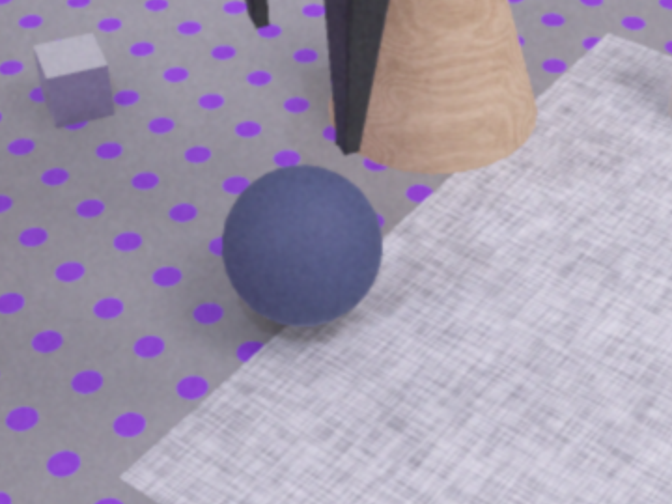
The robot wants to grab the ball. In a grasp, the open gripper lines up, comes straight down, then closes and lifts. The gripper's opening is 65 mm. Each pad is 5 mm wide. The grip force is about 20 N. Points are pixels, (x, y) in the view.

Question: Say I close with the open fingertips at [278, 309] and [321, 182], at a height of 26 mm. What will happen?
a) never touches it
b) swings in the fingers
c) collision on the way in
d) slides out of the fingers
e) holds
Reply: e
